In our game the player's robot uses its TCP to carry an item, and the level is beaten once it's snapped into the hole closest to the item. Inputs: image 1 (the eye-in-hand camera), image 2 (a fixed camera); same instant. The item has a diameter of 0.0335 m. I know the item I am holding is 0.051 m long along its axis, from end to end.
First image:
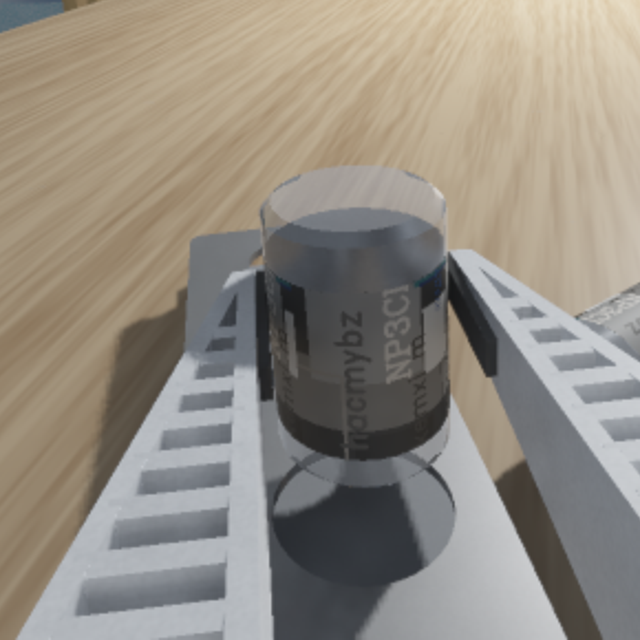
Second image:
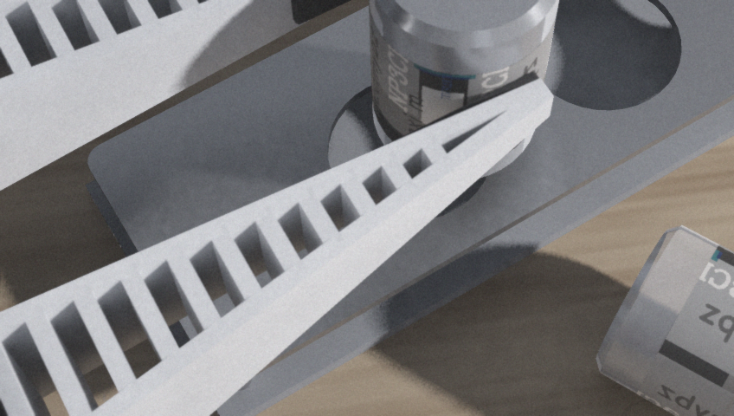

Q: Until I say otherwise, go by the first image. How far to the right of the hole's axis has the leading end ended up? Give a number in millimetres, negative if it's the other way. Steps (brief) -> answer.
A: Leading end at (364, 430), hole at (362, 505)
Gap along the axis ≈ 9.4 mm
Pushed straight in, it lands at (366, 469)
Its miss has a component of 6.0 px right
Scale that way ≈ 5.12 px/mm
Offset = 6.0 / 5.12 = 1.2 mm
So: 1.2

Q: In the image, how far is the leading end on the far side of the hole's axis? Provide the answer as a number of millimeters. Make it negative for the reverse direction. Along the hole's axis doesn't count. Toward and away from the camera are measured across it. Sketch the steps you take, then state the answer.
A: The first image: leading end at (364, 430), hole at (362, 505)
The second image: leading end at (454, 113), hole at (410, 147)
Let g be the gap along the axis, d the offset away from the first image's camera, and s the offset to the right in the first image
s ≈ 1.2 mm
In the first image it looks 13.2 mm out along the axis: 0.72 g + 0.7 d = 13.2
In the second image it looks 8.9 mm across the axis (right is positive): 0.91 d + 0.42 s = 8.9
Solving: g = 9.4 mm, d = 9.2 mm
So: 9.2

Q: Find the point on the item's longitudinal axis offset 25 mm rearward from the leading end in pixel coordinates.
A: (358, 319)

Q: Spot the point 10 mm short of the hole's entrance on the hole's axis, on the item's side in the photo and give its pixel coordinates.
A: (360, 462)

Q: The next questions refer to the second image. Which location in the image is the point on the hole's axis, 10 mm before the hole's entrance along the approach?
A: (410, 122)

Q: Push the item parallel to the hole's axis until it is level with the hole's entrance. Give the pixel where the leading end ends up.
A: (452, 136)
